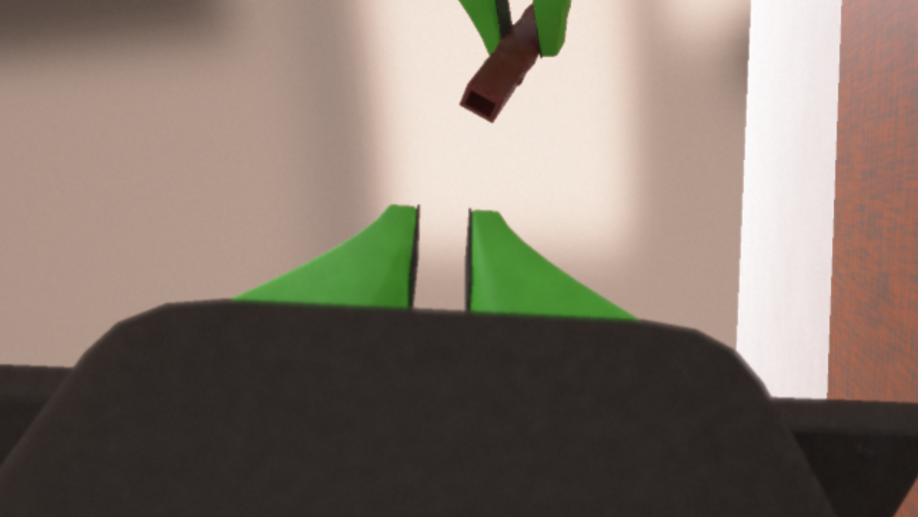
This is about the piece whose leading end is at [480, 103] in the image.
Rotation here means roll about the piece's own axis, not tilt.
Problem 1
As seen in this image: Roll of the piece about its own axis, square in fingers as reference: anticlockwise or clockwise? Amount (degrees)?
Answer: clockwise, 32 degrees
